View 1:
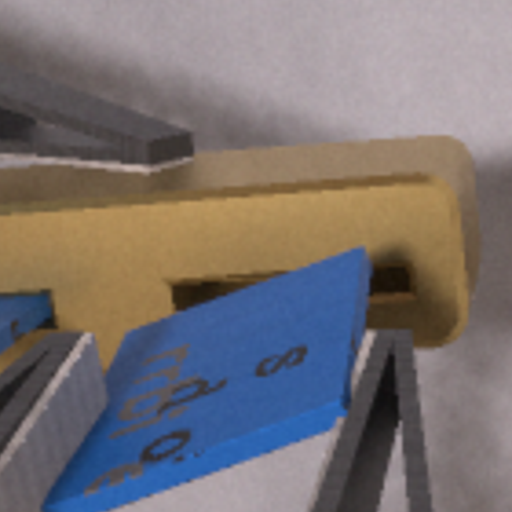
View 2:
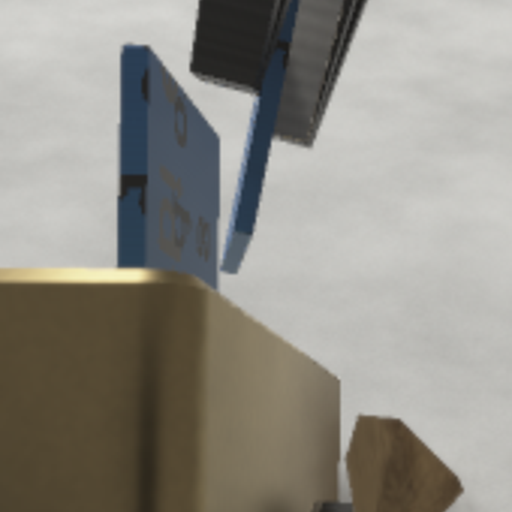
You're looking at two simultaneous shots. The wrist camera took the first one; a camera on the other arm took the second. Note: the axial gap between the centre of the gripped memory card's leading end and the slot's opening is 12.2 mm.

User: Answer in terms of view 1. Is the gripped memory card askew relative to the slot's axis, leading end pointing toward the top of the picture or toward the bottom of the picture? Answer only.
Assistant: up
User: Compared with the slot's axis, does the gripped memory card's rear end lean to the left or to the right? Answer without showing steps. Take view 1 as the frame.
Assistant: right
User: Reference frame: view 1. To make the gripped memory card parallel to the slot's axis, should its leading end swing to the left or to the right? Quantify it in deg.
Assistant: 4.0° right
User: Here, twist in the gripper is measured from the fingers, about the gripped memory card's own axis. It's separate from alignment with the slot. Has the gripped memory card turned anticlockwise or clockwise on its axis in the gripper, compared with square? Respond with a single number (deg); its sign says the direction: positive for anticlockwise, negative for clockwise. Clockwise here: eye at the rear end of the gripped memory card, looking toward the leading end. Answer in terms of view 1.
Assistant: 18.1
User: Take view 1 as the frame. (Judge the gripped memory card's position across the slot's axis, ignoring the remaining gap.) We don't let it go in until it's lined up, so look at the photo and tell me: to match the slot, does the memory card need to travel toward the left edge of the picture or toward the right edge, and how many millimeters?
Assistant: Toward the right edge, 1.6 mm
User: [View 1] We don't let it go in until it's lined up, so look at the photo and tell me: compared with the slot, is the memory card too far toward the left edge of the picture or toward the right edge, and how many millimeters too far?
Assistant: Toward the left edge, 1.6 mm
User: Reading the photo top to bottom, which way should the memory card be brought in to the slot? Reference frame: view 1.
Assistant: Toward the bottom
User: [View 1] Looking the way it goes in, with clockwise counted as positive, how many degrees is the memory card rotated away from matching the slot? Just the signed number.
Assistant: -15.7
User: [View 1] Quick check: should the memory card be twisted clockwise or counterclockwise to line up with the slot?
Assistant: clockwise
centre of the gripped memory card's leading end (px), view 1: (249, 297)
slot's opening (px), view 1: (289, 290)
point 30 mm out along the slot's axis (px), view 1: (226, 375)
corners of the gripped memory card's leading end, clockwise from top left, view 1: (126, 331), (363, 244), (371, 263), (136, 349)
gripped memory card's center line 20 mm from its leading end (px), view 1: (219, 393)
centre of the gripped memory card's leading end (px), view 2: (235, 255)
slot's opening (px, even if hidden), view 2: (257, 361)
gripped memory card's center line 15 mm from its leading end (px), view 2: (259, 132)
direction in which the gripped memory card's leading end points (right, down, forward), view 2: [-0.16, 0.98, -0.14]
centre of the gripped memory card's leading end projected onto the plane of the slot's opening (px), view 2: (233, 360)
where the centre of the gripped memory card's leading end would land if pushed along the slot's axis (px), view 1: (273, 268)
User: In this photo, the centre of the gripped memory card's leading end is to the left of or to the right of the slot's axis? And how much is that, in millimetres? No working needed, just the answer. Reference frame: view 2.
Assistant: 2.7 mm left
